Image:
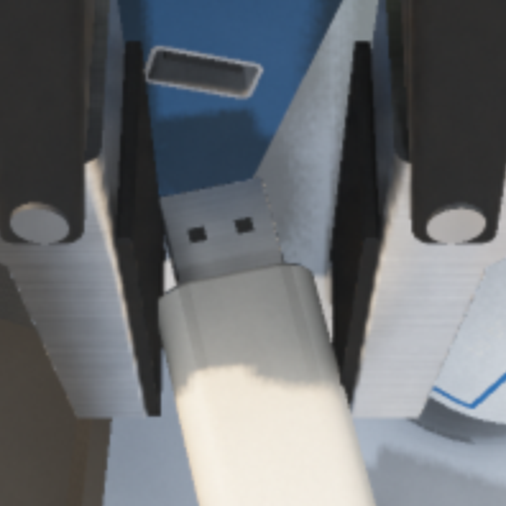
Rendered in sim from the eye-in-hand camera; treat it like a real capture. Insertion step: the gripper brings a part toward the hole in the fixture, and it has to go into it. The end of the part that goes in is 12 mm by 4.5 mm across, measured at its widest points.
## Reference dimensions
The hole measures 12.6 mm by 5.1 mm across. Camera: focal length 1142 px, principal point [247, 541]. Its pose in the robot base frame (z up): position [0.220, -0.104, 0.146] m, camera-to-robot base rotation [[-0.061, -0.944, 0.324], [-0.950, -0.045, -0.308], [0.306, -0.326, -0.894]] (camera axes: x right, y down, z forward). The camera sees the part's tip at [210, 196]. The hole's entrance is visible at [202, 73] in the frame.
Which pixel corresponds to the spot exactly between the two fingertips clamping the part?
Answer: [247, 332]
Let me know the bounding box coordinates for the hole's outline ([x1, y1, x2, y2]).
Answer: [146, 48, 259, 96]
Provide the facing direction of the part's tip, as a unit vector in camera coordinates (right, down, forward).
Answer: [-0.22, -0.94, 0.25]
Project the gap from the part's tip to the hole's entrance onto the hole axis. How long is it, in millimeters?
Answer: 18.1 mm
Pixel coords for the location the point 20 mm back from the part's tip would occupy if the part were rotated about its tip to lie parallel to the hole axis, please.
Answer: [219, 353]
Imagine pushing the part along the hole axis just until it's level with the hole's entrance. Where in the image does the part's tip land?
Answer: [202, 67]
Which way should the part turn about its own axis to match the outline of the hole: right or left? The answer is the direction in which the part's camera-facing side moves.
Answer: Right
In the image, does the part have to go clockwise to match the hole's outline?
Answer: Yes.
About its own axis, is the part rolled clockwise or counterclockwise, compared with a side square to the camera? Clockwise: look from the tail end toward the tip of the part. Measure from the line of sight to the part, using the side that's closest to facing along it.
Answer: Clockwise
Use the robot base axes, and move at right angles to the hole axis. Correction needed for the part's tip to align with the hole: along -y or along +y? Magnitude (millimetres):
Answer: -y, 0.3 mm
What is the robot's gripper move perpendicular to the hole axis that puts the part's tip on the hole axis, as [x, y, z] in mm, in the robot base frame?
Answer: [0.0, -0.3, -0.9]
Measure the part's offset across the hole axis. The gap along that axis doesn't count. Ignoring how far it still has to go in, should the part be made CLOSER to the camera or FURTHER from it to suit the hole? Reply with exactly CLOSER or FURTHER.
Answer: FURTHER
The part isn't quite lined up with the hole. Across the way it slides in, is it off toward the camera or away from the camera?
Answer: toward
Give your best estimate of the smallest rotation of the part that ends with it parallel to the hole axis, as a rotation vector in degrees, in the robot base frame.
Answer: [0, 1, -10]
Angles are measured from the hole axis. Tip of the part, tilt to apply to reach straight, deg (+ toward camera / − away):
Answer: -4°
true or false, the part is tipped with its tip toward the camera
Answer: true
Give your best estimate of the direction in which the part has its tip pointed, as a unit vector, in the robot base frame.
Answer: [0.98, 0.18, 0.01]
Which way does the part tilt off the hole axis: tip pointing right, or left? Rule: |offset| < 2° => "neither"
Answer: Left
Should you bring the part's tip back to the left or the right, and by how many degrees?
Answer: The right, 9°
